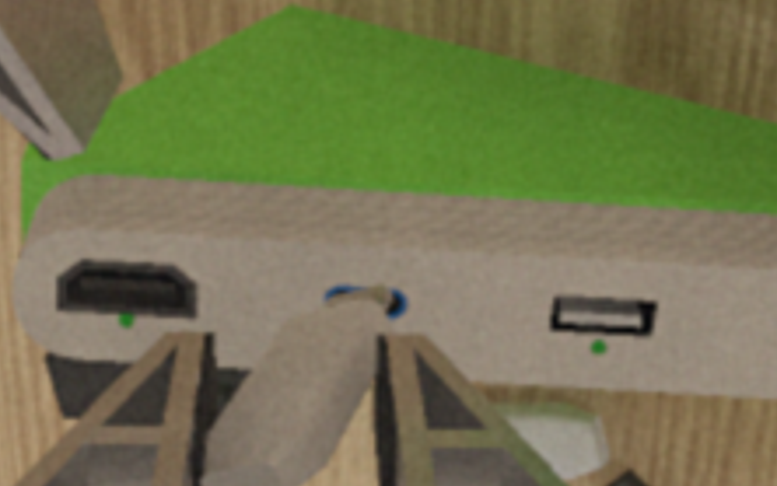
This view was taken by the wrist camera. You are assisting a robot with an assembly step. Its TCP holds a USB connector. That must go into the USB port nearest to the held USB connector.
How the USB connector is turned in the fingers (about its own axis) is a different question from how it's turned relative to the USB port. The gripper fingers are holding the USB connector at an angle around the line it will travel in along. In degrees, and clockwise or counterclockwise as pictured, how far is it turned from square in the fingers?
25.7 degrees, counterclockwise
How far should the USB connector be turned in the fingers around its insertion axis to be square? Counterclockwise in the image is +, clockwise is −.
-25.7°
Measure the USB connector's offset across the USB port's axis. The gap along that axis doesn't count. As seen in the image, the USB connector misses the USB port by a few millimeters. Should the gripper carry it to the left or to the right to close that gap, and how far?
To the right, 0.8 mm
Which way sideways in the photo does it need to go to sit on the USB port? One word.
right
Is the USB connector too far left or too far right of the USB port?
left
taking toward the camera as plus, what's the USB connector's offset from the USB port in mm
+7.1 mm
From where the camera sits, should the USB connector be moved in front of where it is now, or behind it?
behind
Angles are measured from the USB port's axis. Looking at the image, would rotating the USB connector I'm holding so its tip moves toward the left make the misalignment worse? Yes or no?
No
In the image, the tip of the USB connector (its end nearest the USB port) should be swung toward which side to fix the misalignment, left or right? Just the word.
left
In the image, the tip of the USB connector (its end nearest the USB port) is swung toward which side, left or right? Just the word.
right
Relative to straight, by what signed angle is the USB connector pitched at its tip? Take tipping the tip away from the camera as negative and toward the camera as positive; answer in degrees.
-2.8°
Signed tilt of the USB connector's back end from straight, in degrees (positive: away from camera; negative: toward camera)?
-2.8°
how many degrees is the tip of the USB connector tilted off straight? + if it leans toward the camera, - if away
-2.8°
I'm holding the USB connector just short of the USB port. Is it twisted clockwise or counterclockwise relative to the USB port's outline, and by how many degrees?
Counterclockwise, 29.0 degrees.
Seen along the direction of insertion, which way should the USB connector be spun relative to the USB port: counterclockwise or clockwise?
It should be spun clockwise.
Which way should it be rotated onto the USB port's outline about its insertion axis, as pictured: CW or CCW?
CW
